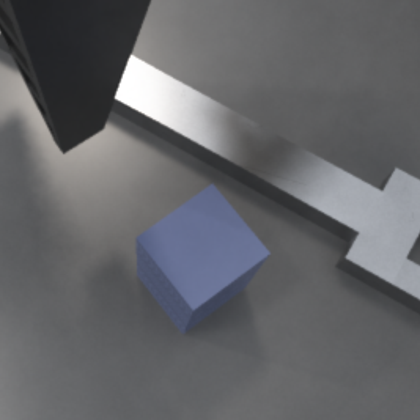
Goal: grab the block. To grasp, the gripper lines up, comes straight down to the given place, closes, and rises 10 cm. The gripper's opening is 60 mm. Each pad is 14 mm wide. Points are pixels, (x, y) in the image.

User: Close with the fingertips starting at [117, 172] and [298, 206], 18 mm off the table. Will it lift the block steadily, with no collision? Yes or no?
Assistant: No
